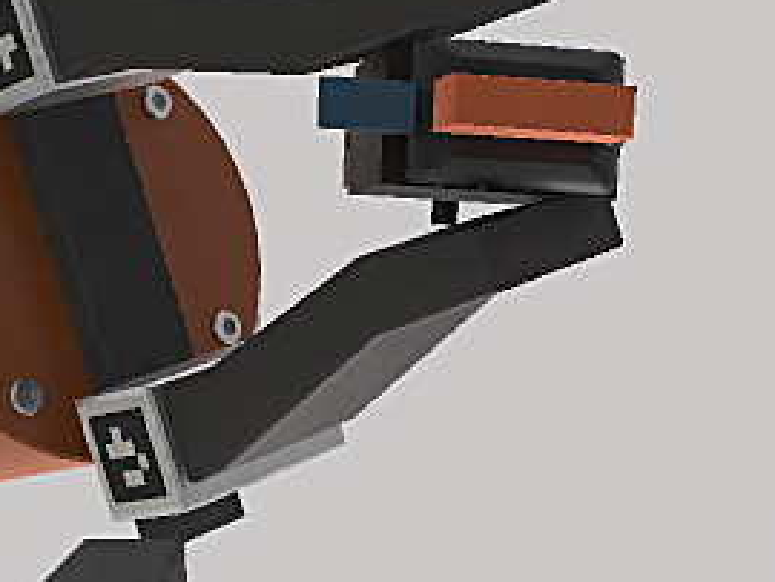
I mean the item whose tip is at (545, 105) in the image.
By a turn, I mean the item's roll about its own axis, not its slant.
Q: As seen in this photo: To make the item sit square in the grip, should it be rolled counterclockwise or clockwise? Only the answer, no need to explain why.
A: counterclockwise
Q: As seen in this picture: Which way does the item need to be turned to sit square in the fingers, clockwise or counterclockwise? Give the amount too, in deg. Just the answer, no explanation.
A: counterclockwise, 20°
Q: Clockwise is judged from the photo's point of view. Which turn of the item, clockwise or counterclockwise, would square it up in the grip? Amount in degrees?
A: counterclockwise, 20°
